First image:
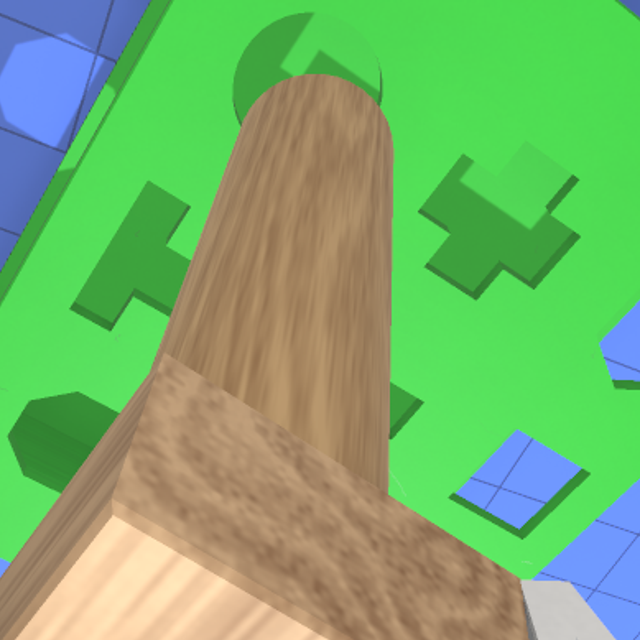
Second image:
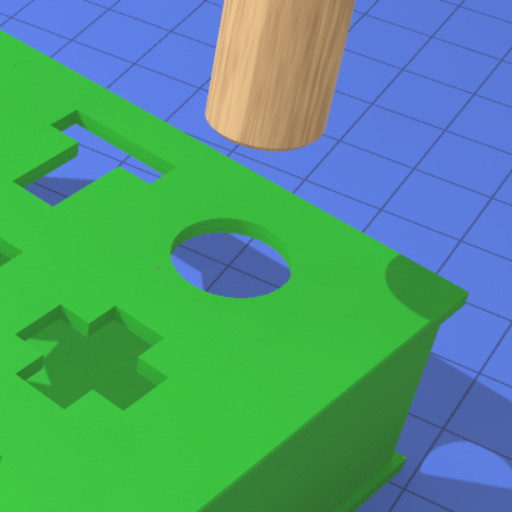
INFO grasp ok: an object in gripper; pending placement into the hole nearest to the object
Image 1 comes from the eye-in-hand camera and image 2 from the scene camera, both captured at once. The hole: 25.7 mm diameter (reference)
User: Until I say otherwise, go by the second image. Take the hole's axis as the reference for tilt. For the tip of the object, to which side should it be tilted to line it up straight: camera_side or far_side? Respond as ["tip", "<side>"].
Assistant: ["tip", "far_side"]

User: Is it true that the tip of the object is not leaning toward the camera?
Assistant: No

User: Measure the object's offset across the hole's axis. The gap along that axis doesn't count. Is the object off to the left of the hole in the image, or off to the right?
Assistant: It's off to the right.

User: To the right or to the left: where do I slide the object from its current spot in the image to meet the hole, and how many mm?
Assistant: To the left, 0.9 mm

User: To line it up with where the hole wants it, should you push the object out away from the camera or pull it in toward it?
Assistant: Pull in
